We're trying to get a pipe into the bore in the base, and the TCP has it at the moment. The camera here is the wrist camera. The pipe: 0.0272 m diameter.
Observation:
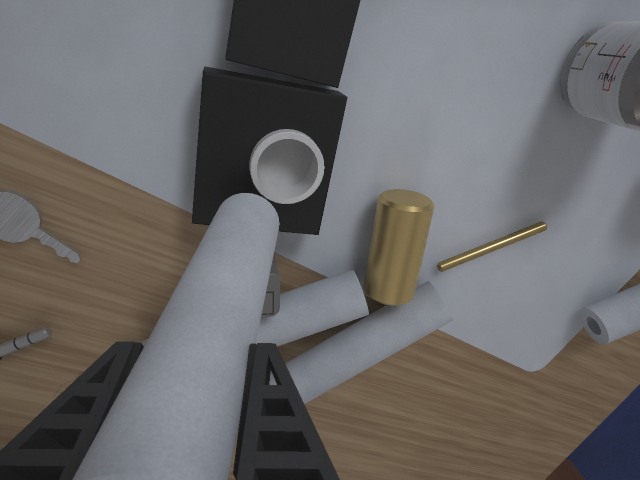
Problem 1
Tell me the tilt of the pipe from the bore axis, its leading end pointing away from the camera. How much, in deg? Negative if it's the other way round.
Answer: 2
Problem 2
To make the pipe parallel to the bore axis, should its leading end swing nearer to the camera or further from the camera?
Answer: nearer
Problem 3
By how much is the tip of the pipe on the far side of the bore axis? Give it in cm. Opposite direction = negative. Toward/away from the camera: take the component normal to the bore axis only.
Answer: 1.44
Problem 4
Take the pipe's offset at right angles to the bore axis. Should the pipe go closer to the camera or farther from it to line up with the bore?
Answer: Closer
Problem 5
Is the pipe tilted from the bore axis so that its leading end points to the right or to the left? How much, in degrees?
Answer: right, 11°
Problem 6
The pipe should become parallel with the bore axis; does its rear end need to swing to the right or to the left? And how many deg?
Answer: right, 11°
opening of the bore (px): (287,169)
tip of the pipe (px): (247,222)
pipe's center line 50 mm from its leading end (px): (225,285)
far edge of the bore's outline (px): (294,197)
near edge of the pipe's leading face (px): (239,193)
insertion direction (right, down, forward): [-0.20, -0.45, 0.87]
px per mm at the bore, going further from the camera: 2.2
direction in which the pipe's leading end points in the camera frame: [0.00, -0.46, 0.89]
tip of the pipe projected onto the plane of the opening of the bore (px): (246,210)
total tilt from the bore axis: 12°
